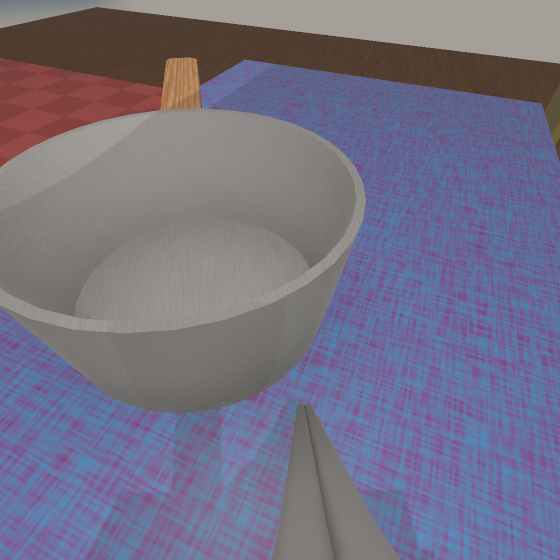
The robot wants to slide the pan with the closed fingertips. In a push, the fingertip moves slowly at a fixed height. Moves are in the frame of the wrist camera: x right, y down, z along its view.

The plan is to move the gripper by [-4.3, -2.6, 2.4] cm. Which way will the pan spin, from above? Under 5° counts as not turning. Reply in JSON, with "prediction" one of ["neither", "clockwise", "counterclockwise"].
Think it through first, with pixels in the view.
The push goes from [303, 413] to [199, 332].
In the view, it goes mostly left.
The center of mass is at [193, 249]. Projected to the push's height, it's at [197, 269].
The push's line passes below the center of mass.
Pushing left, below the center of mass, turns it clockwise.
Answer: {"prediction": "clockwise"}
